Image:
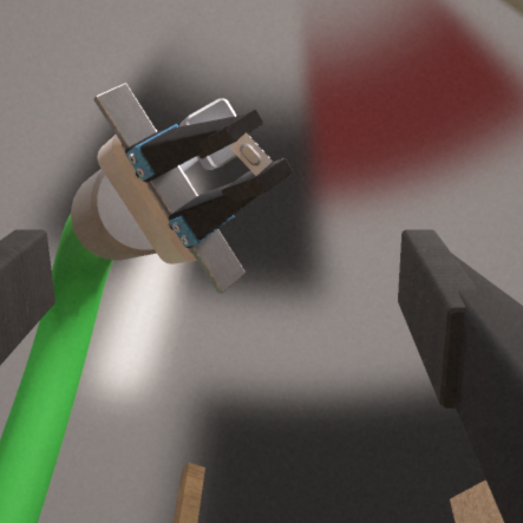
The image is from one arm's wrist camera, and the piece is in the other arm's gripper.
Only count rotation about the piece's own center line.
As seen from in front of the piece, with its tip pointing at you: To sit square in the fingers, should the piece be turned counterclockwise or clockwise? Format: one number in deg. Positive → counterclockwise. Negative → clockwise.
-11
